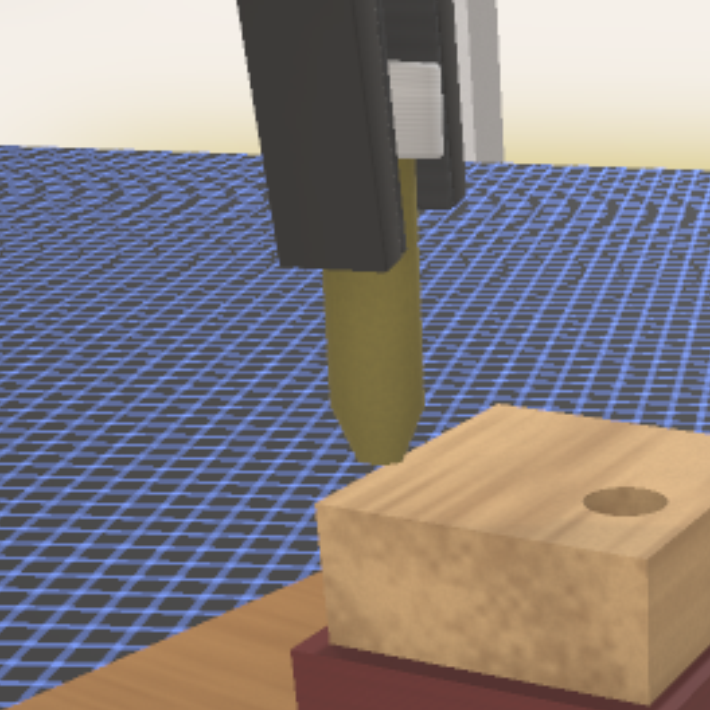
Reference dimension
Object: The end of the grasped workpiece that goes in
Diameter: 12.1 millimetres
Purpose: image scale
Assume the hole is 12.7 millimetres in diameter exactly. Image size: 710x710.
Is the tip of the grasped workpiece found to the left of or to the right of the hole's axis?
left

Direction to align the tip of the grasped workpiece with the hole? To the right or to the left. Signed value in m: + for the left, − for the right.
-0.0336

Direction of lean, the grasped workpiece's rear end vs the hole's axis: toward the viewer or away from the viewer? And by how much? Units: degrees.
away, 7.5°

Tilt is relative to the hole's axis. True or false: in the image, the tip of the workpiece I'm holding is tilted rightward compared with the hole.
False

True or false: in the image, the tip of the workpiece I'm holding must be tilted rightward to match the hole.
True

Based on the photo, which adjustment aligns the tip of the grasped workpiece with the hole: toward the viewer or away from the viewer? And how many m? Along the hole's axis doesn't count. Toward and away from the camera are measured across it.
away, 0.0194 m

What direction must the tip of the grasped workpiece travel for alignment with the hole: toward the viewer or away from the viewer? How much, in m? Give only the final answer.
away, 0.0194 m
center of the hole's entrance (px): [625, 501]
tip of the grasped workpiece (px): [380, 460]
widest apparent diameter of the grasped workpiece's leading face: 45 px
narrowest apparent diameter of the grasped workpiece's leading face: 9 px
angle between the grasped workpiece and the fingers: 12.0°
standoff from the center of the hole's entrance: 0.0137 m
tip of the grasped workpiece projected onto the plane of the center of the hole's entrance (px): [388, 557]
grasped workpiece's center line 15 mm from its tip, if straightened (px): [370, 348]
